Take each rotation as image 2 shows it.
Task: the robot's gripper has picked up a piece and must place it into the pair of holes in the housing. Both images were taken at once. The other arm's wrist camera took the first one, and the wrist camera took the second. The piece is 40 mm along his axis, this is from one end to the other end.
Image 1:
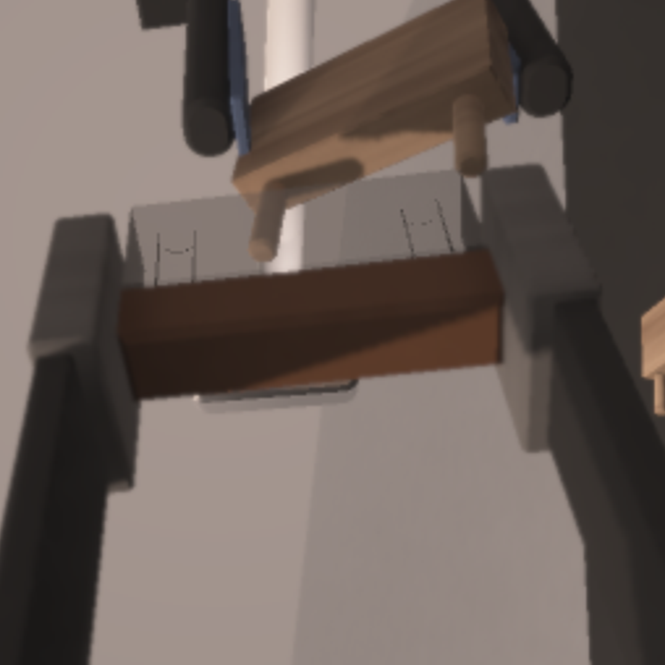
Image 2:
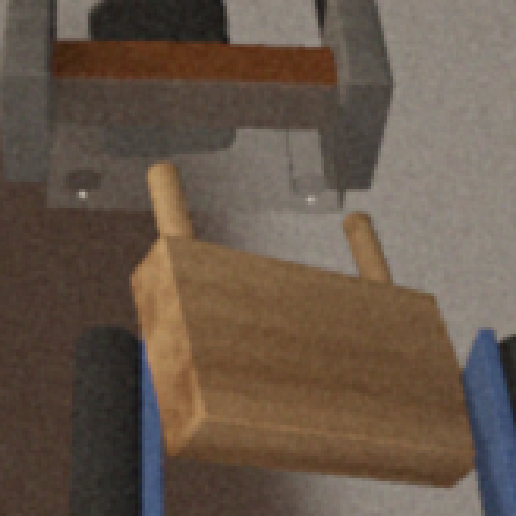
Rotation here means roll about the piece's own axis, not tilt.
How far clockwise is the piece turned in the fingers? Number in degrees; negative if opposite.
26

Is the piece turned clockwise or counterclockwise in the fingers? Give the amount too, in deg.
clockwise, 26°
